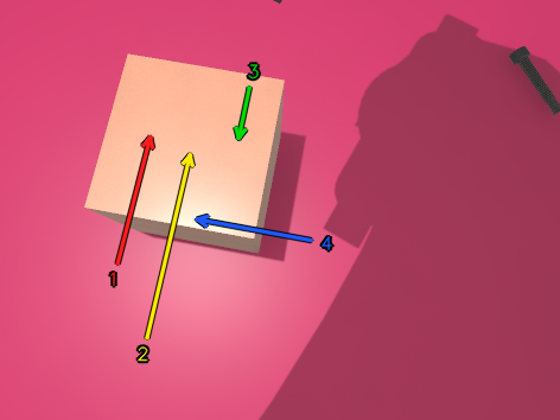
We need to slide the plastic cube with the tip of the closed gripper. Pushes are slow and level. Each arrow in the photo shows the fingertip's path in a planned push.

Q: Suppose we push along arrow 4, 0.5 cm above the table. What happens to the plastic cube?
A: It slides, and turns clockwise by about 30° (seen from above).
